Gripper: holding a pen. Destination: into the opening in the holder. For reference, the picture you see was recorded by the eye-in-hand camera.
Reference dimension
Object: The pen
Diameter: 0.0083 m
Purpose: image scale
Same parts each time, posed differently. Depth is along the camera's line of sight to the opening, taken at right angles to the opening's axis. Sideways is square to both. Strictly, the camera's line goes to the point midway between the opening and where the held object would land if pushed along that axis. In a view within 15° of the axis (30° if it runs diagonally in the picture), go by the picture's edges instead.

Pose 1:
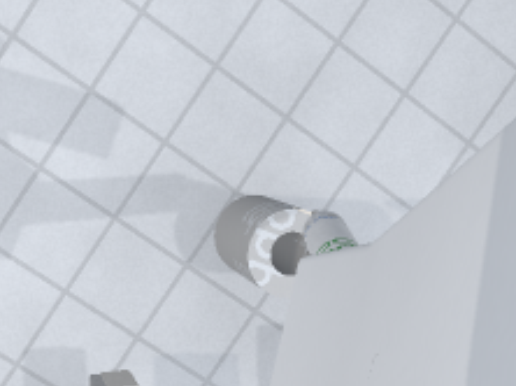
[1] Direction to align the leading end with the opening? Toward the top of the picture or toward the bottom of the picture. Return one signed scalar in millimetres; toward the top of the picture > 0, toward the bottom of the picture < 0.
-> -10

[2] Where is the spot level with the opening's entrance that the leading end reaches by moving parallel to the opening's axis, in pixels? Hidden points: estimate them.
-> (307, 209)

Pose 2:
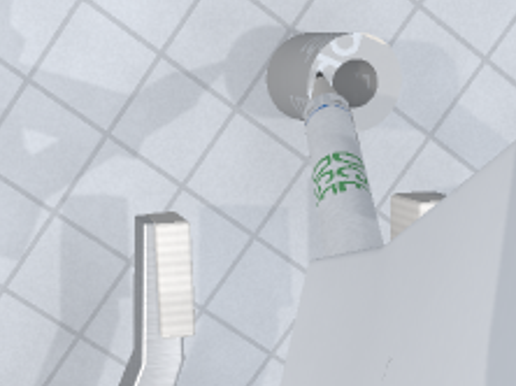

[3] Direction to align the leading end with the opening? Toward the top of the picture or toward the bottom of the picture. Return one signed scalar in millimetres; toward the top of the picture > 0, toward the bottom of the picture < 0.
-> -1

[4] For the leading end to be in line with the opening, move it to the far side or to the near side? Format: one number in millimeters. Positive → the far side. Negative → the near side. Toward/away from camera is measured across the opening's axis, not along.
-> 8

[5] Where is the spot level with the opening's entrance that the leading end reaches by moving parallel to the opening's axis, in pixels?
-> (317, 72)

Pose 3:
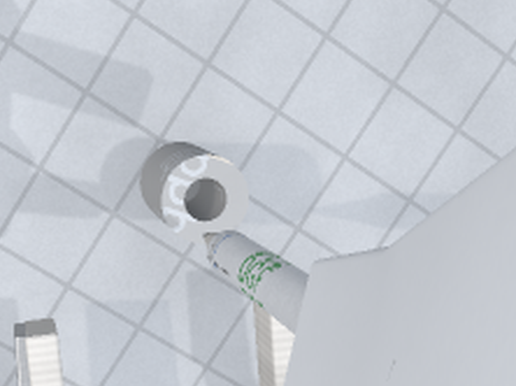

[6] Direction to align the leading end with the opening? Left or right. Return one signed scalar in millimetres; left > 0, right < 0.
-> -2

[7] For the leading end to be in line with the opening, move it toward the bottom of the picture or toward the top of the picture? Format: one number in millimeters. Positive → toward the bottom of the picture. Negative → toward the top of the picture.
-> -6

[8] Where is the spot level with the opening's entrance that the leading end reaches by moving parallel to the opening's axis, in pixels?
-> (195, 226)

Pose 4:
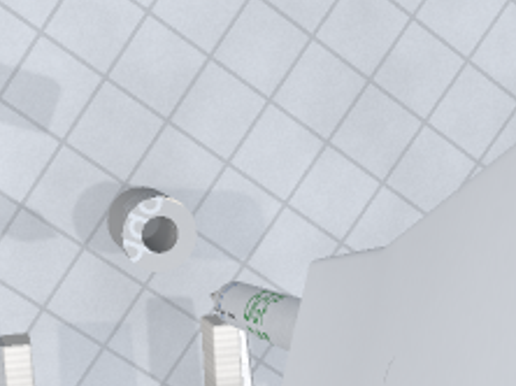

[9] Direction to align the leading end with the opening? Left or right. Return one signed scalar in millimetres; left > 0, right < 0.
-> 2

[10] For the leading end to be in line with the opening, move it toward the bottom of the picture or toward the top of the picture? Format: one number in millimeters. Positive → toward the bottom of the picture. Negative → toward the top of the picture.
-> -6

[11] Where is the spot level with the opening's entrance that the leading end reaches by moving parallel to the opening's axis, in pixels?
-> (169, 259)

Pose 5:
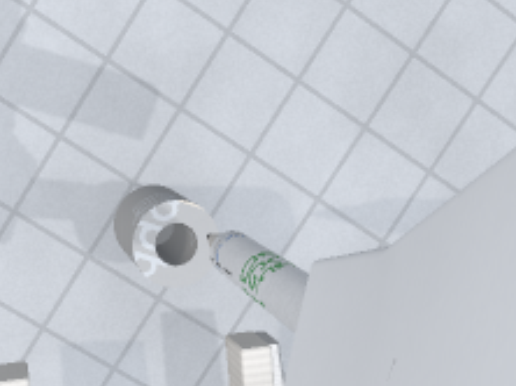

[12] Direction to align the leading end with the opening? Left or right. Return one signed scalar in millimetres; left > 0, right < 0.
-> 5

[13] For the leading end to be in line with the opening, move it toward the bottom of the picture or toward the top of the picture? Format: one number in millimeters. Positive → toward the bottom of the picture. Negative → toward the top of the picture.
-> 3

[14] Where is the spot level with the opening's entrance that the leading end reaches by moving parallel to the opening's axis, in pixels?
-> (198, 228)

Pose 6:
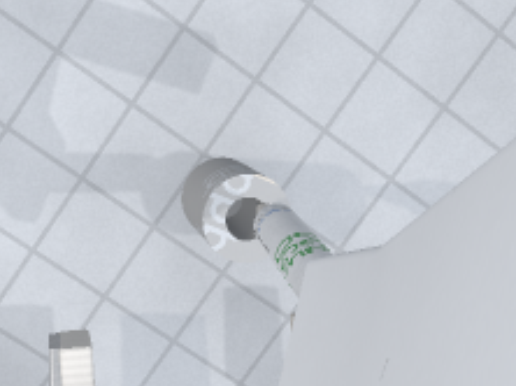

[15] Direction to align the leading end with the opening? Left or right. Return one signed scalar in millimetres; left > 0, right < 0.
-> 1

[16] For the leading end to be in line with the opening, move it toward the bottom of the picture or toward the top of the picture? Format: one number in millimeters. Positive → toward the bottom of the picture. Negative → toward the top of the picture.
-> 4

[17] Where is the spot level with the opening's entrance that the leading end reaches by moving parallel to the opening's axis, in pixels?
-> (252, 199)

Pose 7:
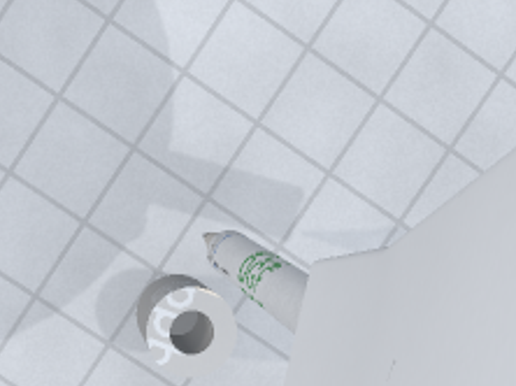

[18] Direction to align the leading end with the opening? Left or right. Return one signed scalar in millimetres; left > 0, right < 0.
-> 2

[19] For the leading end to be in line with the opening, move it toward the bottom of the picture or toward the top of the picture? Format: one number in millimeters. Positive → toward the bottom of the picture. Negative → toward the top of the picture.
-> 21

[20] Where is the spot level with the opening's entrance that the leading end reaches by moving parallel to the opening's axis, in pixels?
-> (204, 234)

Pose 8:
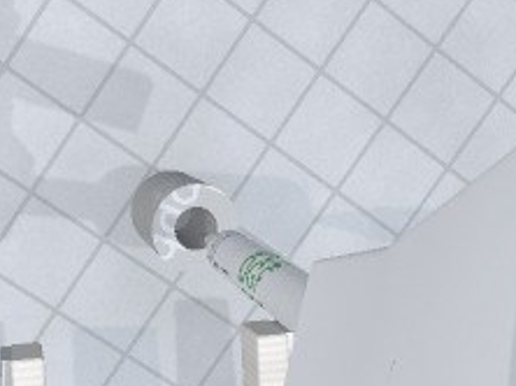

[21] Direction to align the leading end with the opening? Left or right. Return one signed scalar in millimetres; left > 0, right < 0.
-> 0

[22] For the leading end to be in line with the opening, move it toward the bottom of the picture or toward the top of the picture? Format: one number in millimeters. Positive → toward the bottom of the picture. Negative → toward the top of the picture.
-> 0

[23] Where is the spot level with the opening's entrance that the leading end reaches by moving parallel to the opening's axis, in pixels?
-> (196, 228)
